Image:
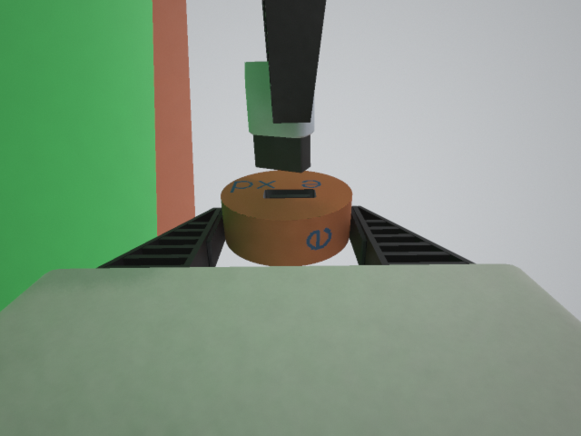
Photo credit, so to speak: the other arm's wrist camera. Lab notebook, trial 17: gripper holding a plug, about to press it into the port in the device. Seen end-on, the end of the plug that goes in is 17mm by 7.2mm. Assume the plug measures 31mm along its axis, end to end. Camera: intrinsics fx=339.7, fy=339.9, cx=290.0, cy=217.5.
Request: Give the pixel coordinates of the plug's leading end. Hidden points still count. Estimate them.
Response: x=282, y=167
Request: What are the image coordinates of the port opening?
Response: x=289, y=193
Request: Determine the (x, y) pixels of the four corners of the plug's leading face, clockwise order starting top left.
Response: x=254, y=167, x=265, y=161, x=311, y=166, x=302, y=173
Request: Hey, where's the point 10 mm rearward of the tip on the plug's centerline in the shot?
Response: x=281, y=136
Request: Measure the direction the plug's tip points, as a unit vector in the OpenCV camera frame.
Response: [0.03, 0.90, 0.43]
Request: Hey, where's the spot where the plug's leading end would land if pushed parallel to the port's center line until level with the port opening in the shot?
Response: x=283, y=193
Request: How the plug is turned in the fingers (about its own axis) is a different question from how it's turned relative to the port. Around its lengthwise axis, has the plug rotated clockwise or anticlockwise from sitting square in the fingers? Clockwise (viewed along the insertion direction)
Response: Clockwise
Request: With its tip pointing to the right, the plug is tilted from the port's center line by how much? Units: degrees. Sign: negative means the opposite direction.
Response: 1
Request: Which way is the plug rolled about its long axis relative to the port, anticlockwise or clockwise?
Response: Clockwise
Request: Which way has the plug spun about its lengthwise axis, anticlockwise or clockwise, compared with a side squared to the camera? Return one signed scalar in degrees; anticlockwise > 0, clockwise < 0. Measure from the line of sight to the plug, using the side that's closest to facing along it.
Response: -28
